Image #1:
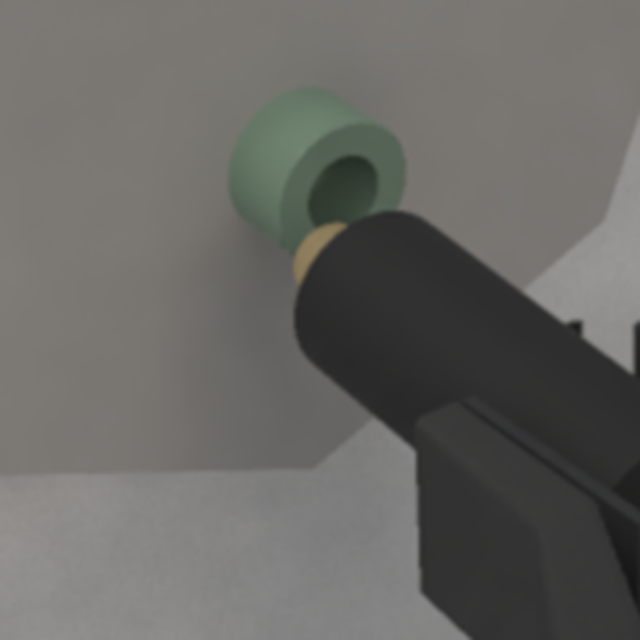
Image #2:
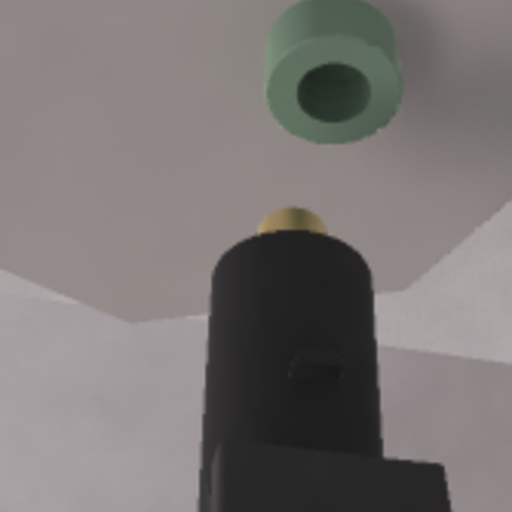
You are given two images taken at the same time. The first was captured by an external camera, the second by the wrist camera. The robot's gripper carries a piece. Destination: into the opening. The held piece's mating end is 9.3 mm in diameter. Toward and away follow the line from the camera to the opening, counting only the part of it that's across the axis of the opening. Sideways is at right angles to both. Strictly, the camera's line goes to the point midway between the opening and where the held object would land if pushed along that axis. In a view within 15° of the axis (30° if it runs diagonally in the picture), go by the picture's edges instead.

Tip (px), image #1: (326, 257)
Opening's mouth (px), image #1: (343, 194)
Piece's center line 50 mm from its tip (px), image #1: (574, 455)
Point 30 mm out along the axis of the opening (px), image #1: (488, 295)
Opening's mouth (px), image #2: (333, 93)
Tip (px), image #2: (292, 229)
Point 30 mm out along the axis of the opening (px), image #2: (342, 242)
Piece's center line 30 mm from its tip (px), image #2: (291, 412)
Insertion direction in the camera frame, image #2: [-0.03, -0.79, 0.62]
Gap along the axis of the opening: 15.6 mm
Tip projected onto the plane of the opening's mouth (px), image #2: (291, 157)
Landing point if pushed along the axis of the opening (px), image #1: (253, 205)
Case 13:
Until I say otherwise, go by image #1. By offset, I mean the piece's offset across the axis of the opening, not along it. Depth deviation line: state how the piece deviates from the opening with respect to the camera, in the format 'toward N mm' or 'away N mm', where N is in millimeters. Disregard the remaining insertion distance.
toward 11.1 mm
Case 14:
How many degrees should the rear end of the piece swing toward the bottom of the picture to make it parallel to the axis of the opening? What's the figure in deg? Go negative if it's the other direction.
-2
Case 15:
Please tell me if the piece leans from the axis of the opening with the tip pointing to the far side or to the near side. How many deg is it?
Far side, 1°
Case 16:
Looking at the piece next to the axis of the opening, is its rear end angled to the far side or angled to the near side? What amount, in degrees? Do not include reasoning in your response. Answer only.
Near side, 1°
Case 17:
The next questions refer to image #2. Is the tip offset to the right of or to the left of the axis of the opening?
Left
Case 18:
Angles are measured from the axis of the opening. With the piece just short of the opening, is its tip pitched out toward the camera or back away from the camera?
Out toward the camera
